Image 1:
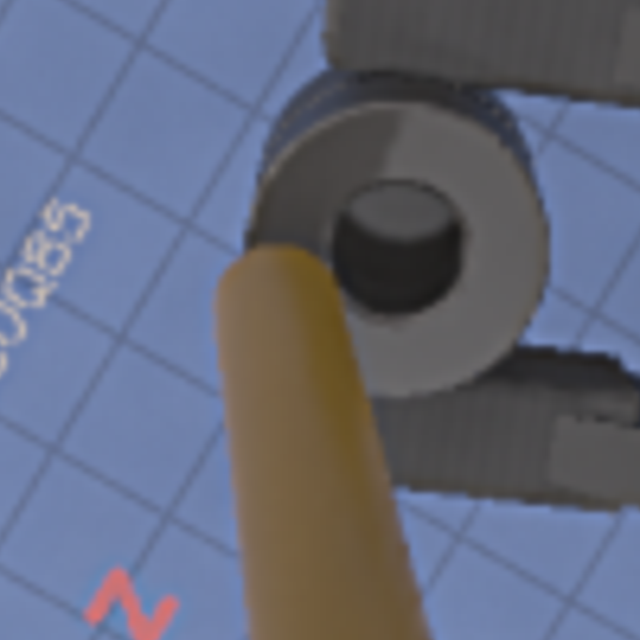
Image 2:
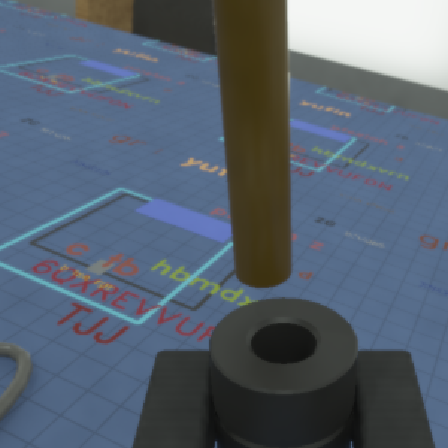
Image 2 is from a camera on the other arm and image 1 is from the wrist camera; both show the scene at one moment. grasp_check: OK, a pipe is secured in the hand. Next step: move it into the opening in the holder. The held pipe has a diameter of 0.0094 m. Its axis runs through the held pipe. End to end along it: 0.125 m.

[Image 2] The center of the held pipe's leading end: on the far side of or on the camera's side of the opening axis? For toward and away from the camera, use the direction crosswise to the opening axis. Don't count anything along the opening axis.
far side

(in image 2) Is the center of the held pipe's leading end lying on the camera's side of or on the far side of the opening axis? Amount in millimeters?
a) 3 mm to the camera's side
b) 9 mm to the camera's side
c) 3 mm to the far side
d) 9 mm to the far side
d

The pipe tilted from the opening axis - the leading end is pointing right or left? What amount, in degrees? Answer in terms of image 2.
right, 1°
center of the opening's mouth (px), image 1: (397, 253)
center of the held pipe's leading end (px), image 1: (276, 305)
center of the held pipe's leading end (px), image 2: (263, 270)
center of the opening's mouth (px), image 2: (283, 338)
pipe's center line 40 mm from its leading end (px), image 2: (251, 17)
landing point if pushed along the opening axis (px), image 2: (264, 306)
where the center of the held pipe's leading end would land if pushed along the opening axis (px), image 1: (280, 279)
